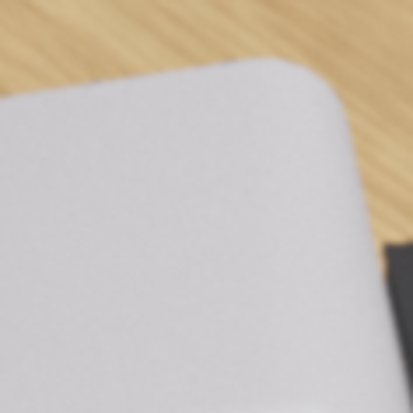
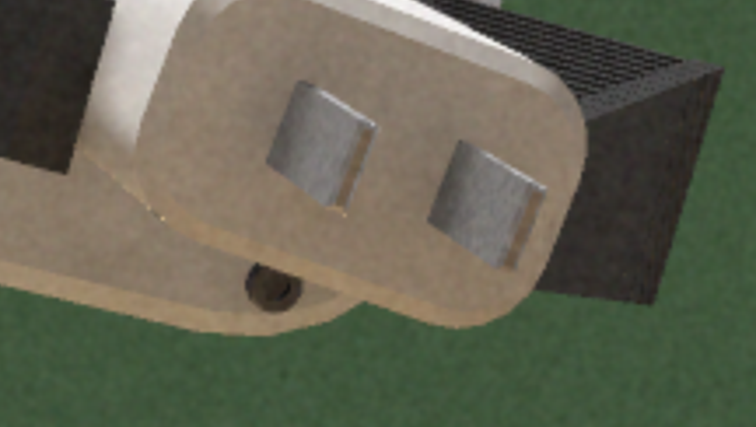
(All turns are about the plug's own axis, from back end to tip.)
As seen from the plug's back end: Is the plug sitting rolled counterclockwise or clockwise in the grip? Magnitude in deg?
5° counterclockwise
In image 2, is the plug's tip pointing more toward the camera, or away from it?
toward
